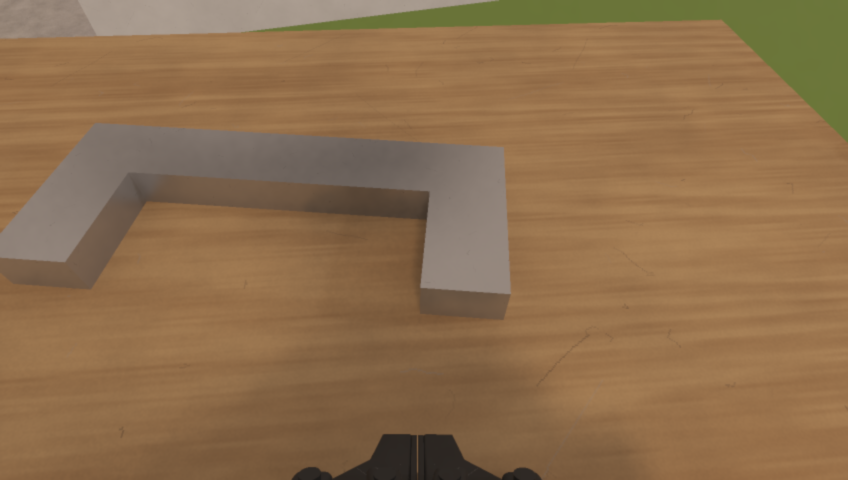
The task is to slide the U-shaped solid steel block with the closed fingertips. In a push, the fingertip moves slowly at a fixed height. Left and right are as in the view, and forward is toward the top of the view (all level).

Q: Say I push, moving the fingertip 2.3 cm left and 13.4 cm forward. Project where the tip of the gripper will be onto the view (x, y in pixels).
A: [367, 131]

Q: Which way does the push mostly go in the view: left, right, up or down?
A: up

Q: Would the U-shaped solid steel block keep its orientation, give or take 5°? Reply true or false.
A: false
